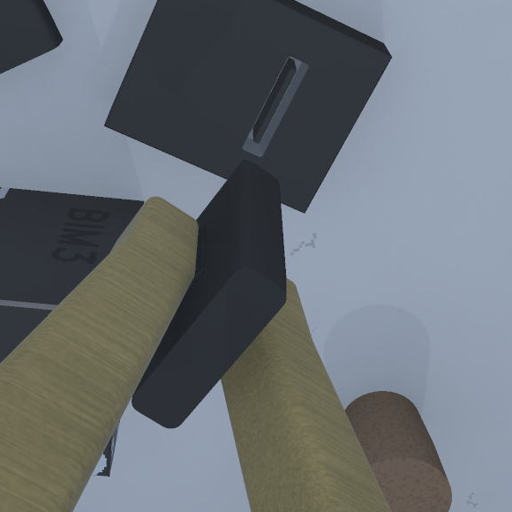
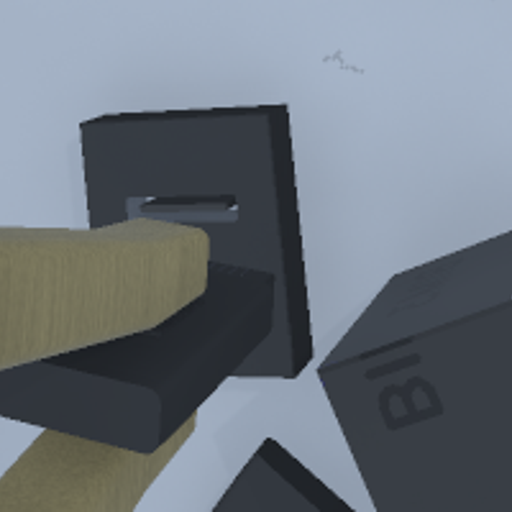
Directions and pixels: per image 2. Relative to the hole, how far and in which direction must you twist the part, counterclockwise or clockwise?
Twist it 10.6° counterclockwise.
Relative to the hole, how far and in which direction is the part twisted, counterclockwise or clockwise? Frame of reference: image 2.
It's twisted 10.6° clockwise.
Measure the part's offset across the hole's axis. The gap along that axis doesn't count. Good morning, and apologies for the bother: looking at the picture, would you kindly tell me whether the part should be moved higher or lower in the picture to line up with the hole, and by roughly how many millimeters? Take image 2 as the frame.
Higher, by 3 mm
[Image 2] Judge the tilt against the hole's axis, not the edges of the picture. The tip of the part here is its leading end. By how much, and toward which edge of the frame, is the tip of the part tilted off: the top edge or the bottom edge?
1.6° toward the top edge
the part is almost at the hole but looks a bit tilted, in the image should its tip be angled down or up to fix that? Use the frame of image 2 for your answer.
its tip should be angled down.
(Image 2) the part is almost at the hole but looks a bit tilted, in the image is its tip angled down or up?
its tip is angled up.
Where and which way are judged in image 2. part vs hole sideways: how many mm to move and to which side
16 mm, left
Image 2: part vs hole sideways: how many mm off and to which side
16 mm, right
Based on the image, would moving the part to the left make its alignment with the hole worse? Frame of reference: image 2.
No
